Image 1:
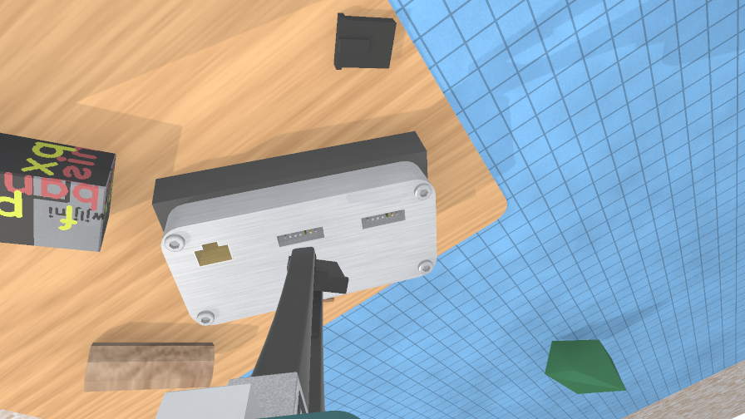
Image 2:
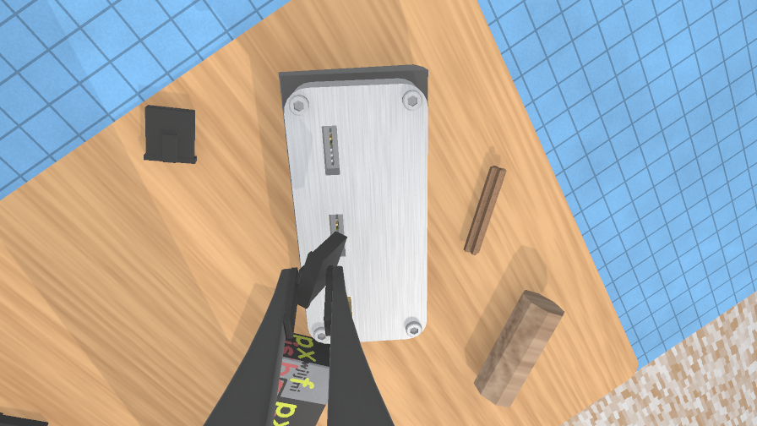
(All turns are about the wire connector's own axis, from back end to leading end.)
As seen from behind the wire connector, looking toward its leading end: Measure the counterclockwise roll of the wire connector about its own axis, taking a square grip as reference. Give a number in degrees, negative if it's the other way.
-22

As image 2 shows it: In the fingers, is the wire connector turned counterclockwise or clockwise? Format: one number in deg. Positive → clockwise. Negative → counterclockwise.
+22
